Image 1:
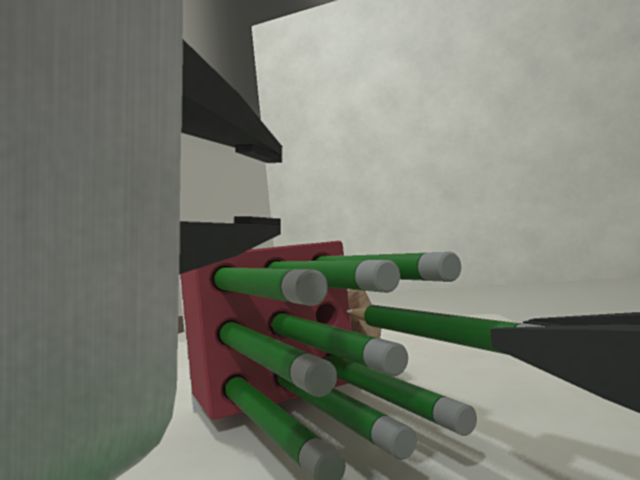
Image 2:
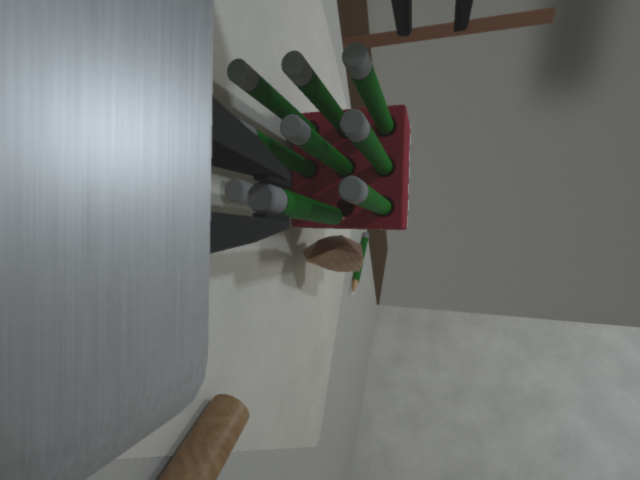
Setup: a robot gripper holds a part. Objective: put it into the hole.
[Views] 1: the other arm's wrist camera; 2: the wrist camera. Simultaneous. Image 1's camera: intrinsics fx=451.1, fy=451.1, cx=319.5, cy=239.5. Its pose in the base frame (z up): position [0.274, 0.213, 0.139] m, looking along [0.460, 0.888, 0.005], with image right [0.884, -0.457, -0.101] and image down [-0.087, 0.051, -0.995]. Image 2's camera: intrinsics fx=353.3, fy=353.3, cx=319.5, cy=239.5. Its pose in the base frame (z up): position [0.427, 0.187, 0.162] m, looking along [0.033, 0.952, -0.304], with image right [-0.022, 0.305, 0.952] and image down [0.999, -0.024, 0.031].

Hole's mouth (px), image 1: [327, 315]
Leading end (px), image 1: [347, 311]
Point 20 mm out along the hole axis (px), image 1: [342, 318]
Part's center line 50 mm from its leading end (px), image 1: [393, 318]
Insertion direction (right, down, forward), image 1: [-0.45, 0.05, 0.89]
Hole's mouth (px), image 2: [344, 206]
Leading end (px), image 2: [343, 218]
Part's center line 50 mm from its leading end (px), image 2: [326, 214]
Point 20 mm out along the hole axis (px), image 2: [338, 204]
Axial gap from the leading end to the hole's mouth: 0.9 cm
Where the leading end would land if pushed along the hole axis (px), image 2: [346, 219]
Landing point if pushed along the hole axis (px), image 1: [340, 310]

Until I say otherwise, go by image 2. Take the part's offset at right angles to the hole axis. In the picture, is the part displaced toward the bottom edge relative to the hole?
Yes

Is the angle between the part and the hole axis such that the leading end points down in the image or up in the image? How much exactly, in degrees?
Down, 1 degree

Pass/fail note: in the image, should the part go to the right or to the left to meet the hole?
To the left
